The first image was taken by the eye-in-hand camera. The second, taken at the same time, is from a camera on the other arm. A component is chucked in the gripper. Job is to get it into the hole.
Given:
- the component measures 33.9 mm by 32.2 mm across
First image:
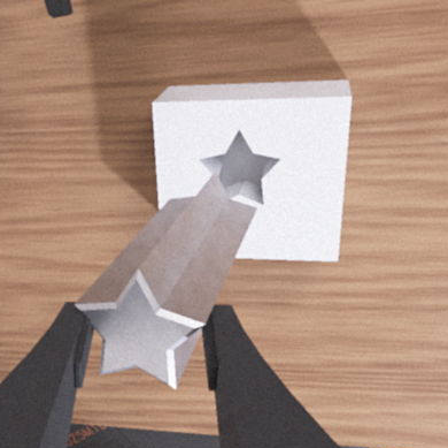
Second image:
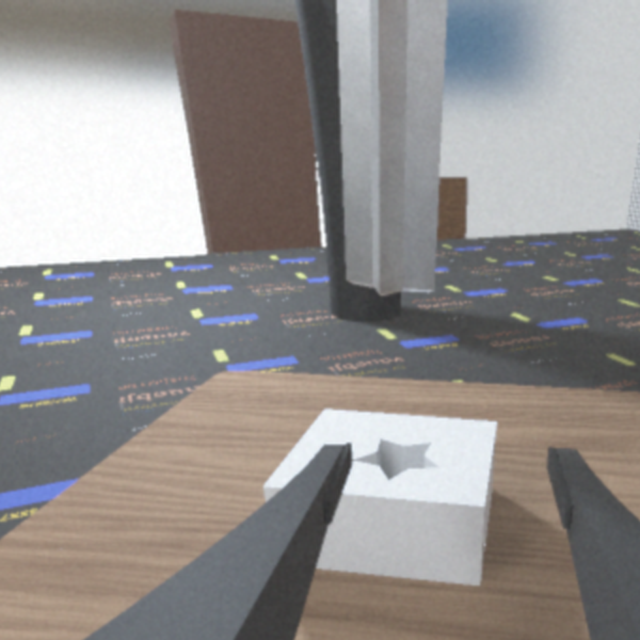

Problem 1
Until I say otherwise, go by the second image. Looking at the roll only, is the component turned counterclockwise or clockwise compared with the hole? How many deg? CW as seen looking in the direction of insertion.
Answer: 4° clockwise
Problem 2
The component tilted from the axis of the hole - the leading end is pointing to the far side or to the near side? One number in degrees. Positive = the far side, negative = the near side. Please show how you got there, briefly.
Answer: If it were straight, the component would be seen about 78° from end-on
It's seen about 74° from end-on
Its tail end leans 78 - 74 = 4° to the near side, so its leading end points to the far side
=> +4
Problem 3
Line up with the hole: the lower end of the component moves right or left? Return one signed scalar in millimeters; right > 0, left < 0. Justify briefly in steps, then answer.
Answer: Leading end at (394, 284), hole at (398, 457)
Gap along the axis ≈ 78.6 mm
Pushed straight in, it lands at (397, 465)
Its miss has a component of 0.9 px left
Scale that way ≈ 2.24 px/mm
Offset = 0.9 / 2.24 = 0.4 mm
=> +0.4
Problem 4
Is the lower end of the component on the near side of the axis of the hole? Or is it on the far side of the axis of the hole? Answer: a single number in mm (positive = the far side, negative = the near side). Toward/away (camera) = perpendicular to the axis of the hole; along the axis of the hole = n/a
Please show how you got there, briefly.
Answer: The second image: leading end at (394, 284), hole at (398, 457)
The first image: leading end at (212, 216), hole at (239, 172)
Let g be the gap along the axis, d the offset away from the second image's camera, and s the offset to the right in the second image
s ≈ -0.4 mm
In the second image it looks 65.6 mm out along the axis: 0.88 g + 0.47 d = 65.6
In the first image it looks 18.5 mm out along the axis: 0.32 g + 0.81 d + 0.5 s = 18.5
Solving: g = 78.9 mm, d = -8.1 mm
=> -8.1
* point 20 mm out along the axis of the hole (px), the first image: (234, 185)
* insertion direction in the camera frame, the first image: [0.25, -0.49, 0.83]
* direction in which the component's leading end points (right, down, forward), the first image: [0.30, -0.43, 0.85]
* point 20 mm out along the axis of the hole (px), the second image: (397, 416)
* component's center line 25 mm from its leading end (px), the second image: (394, 214)
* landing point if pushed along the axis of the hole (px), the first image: (236, 156)
